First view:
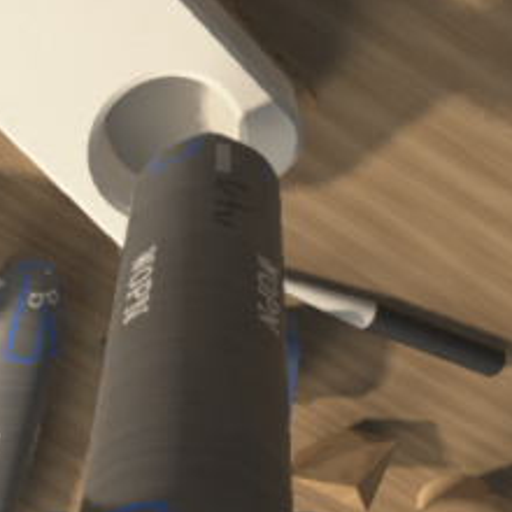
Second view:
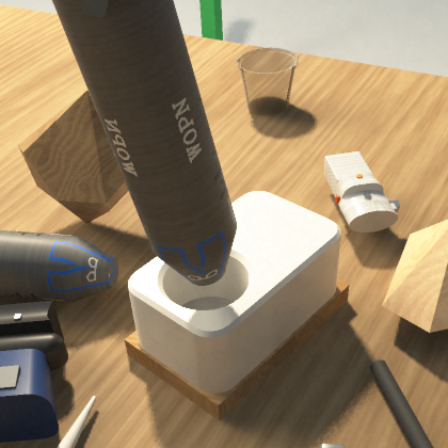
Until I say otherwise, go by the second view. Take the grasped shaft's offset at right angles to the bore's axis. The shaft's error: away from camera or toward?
Toward the camera.
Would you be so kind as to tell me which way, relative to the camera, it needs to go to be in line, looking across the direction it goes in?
Away from the camera
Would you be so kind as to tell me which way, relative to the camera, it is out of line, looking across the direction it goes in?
Toward the camera
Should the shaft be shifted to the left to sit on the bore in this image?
Yes
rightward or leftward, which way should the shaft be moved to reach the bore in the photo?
leftward
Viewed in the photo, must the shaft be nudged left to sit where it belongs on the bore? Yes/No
Yes
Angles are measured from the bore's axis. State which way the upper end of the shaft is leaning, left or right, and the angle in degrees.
Left, 11 degrees
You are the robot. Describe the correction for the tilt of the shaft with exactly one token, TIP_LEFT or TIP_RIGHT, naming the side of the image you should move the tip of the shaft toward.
TIP_LEFT
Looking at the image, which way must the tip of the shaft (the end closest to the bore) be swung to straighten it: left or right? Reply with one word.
left
